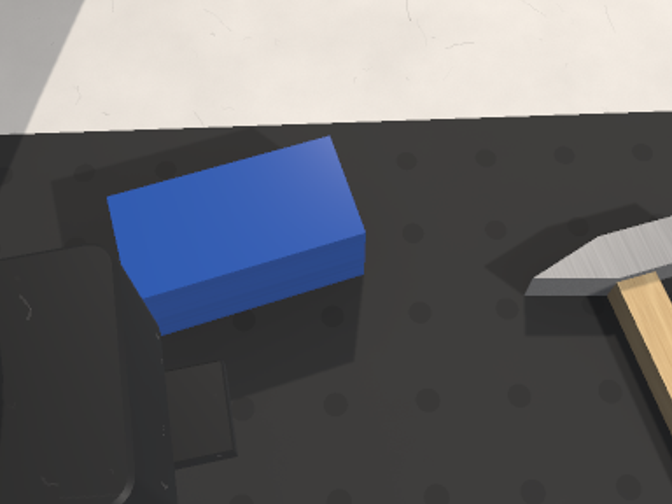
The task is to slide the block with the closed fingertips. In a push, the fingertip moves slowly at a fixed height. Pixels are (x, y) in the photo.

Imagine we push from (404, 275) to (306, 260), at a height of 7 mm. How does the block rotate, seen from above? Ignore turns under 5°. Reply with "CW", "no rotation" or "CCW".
no rotation
